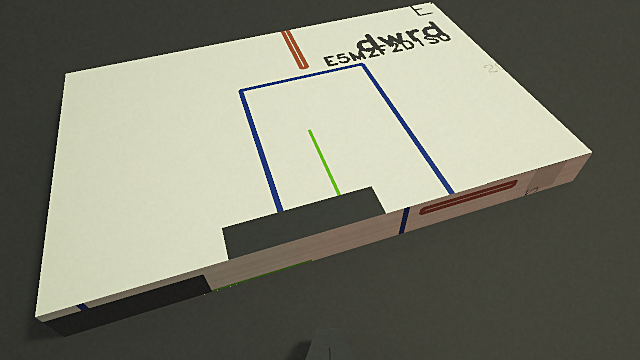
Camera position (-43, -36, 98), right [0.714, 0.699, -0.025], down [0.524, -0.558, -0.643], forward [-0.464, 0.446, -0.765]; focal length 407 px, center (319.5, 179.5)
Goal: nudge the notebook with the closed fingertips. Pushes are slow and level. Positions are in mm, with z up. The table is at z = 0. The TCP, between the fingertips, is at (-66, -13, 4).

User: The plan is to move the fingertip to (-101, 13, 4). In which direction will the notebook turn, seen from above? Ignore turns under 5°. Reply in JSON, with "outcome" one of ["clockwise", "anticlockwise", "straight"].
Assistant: {"outcome": "straight"}

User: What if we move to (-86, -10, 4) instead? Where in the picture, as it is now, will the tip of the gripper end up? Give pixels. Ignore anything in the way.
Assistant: (280, 271)

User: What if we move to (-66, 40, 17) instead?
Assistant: (471, 171)

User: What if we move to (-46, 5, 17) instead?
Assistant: (464, 320)

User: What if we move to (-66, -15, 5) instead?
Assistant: (323, 344)
